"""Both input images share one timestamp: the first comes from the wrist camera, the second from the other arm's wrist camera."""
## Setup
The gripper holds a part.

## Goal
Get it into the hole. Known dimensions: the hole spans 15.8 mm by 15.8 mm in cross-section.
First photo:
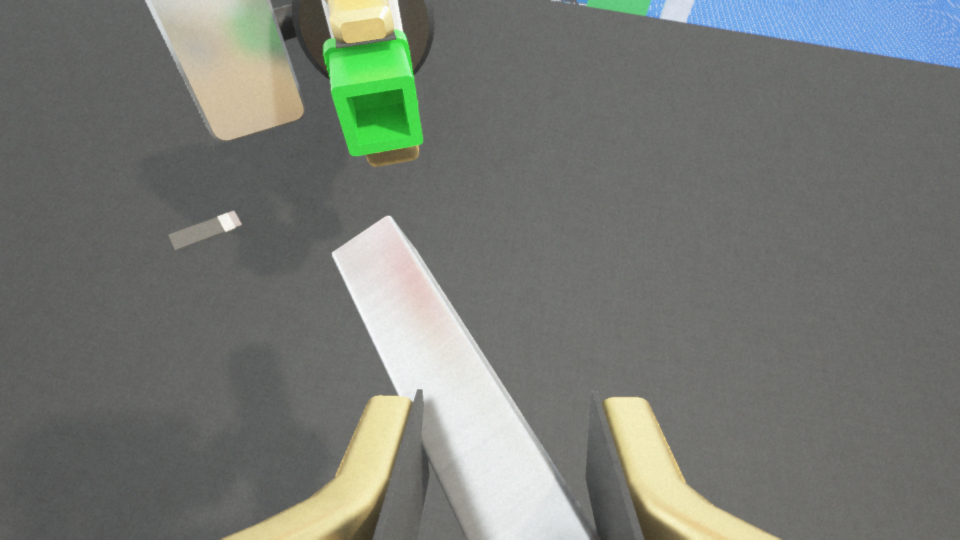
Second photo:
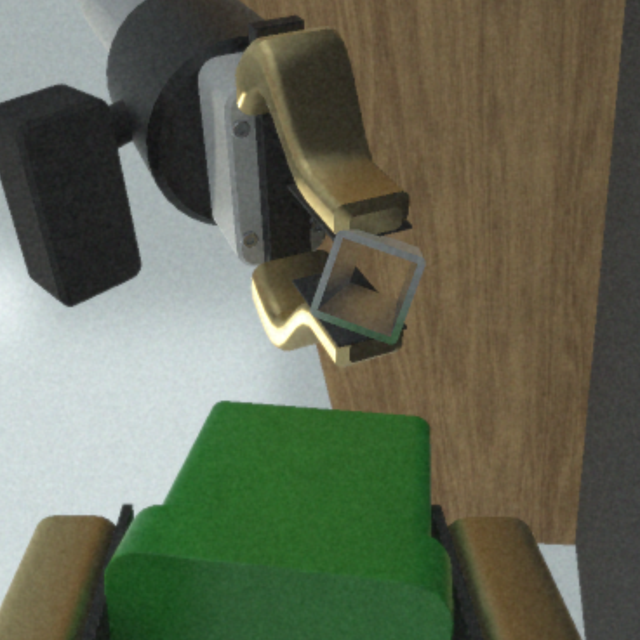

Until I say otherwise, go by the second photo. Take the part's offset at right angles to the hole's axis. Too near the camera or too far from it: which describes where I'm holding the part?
Too near the camera.
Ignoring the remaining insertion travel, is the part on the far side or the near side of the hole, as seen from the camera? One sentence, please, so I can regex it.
It is on the near side.
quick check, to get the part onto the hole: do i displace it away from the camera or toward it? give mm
away from the camera, 6.4 mm
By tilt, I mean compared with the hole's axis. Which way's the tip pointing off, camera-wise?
Toward the camera.
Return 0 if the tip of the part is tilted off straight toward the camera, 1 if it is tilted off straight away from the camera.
0
